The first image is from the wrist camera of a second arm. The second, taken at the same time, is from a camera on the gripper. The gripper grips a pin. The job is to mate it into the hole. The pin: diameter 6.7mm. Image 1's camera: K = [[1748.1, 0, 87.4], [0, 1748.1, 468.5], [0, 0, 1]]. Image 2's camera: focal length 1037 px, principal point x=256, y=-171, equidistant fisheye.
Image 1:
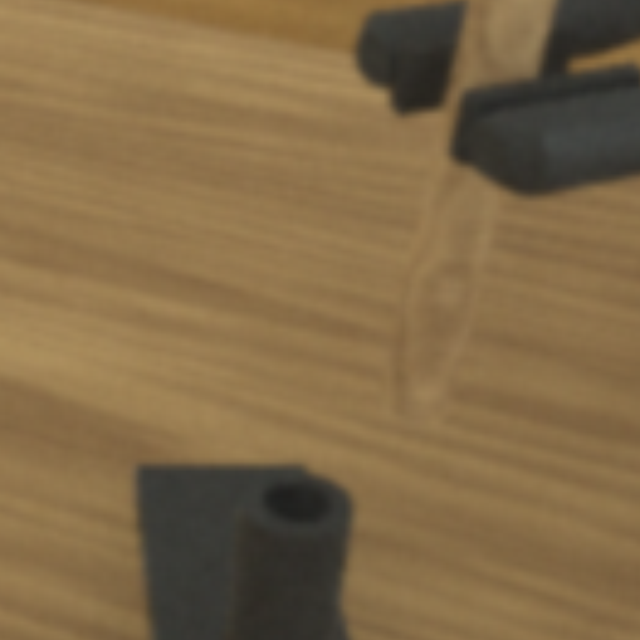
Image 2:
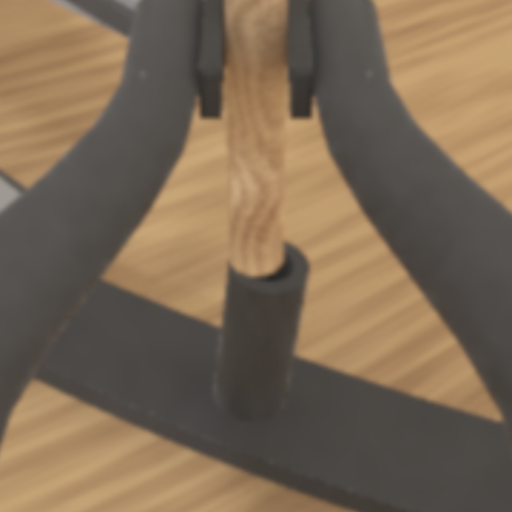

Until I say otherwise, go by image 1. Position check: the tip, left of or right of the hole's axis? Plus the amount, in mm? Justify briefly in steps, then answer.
Tip at x=412, y=405, hole at x=297, y=502
Gap along the axis ≈ 10.5 mm
Pushed straight in, it lands at x=397, y=494
Its miss has a component of 98.3 px right
Scale that way ≈ 10.24 px/mm
Offset = 98.3 / 10.24 = 9.6 mm
Answer: right, 9.6 mm
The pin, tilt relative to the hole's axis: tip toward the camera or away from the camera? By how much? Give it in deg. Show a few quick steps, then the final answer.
Tip at x=412, y=405
30 mm back along its center line: x=481, y=124
If it were straight, that would be at x=460, y=111
The difference has a component of 9.5 px toward the camera
At about 4.47 px/mm, that's 9.5 / 4.47 = 2.1 mm
Its top leans asin(2.1 / 30) = 4° that way, so its tip points away from the camera
Answer: away, 4°
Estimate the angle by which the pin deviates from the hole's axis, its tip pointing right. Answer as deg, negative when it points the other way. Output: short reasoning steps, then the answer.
Tip at x=412, y=405
30 mm back along its center line: x=481, y=124
If it were straight, that would be at x=460, y=111
The difference has a component of 22.0 px right
At about 11.87 px/mm, that's 22.0 / 11.87 = 1.9 mm
Its top leans asin(1.9 / 30) = 4° that way, so its tip points left
Answer: -4
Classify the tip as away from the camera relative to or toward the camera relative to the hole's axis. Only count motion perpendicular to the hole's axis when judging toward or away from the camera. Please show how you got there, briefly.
Image 1: tip at x=412, y=405, hole at x=297, y=502
Image 2: tip at x=255, y=257, hole at x=269, y=264
Let g be the gap along the axis, d the offset away from image 1's camera, and s the offset to the right in image 1
s ≈ 9.6 mm
In image 1 it looks 10.6 mm out along the axis: 0.82 g + 0.57 d - 0.02 s = 10.6
In image 2 it looks 0.7 mm out along the axis: 0.73 g - 0.36 d - 0.58 s = 0.7
Solving: g = 10.5 mm, d = 3.8 mm
Answer: away
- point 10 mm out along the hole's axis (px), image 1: x=307, y=416
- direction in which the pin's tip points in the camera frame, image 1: [-0.08, 0.77, 0.63]
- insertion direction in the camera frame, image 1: [-0.03, 0.83, 0.56]
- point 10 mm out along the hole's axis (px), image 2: x=276, y=210
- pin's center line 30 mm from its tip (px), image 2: x=255, y=56
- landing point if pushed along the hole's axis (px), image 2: x=248, y=313
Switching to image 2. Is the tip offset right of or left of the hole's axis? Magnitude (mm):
left, 1.8 mm
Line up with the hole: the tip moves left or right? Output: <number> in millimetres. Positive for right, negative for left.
1.8
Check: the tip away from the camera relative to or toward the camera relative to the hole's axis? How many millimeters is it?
toward, 10.2 mm
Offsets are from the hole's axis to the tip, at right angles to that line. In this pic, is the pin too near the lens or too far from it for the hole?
Too near
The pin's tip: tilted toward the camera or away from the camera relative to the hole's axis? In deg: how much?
away, 1°
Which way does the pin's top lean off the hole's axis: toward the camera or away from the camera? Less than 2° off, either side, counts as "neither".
neither
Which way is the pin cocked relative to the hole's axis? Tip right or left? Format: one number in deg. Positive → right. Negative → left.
5
